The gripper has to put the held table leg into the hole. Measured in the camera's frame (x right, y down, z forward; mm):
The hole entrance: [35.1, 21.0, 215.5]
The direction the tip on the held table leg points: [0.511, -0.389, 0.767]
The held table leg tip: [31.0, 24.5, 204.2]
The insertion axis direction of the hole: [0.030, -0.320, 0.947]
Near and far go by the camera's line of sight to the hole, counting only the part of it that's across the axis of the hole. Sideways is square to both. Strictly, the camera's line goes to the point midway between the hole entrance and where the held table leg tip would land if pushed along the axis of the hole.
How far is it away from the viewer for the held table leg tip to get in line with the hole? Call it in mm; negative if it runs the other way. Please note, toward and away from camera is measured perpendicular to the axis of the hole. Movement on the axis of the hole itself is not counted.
1.4
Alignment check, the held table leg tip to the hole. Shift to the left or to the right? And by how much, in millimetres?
right, 3.5 mm
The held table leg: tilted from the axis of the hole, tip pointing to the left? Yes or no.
no
